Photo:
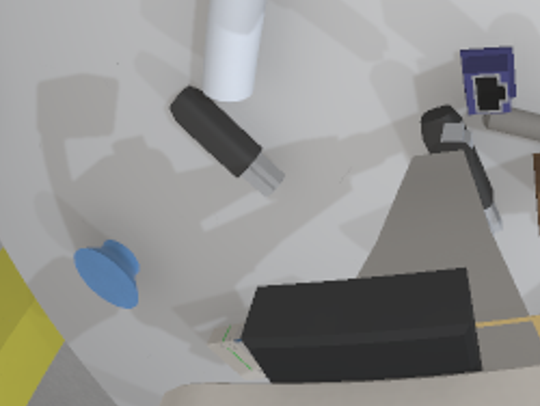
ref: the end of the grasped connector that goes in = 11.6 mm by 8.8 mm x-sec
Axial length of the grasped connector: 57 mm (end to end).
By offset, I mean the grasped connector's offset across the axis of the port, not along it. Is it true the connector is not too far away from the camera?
No
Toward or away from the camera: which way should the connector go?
Toward the camera
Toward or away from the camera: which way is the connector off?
Away from the camera
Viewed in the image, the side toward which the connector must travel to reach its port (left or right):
Right
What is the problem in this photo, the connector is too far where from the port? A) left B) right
A
